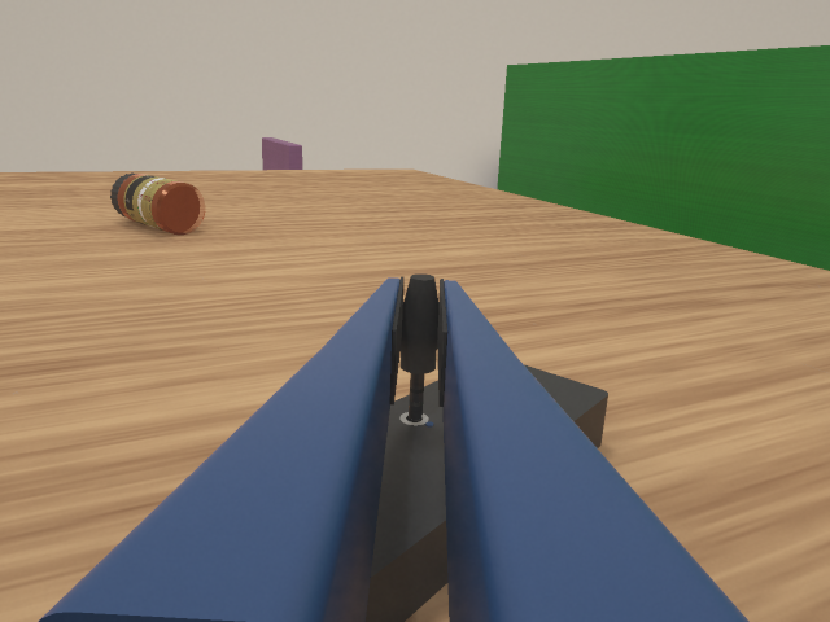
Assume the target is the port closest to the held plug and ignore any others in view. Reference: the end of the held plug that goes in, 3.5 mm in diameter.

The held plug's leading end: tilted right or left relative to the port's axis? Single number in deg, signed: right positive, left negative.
0
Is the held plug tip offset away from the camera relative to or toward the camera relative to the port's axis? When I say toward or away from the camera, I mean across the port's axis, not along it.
toward
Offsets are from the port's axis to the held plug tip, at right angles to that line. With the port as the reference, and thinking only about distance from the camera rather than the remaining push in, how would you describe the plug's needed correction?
Further from the camera
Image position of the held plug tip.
[415, 418]
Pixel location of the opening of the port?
[414, 418]
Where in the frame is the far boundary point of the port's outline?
[414, 414]
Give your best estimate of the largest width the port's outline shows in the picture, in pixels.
17 px
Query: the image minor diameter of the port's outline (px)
8 px
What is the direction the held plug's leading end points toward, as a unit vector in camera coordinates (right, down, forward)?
[-0.04, 0.95, 0.30]
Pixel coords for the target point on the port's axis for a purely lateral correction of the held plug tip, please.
[414, 413]
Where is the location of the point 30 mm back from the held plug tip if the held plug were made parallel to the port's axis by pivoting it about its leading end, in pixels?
[420, 304]
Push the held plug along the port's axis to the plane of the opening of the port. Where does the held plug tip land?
[414, 423]
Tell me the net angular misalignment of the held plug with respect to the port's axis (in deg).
0 deg
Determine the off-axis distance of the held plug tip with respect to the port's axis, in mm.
2.5 mm
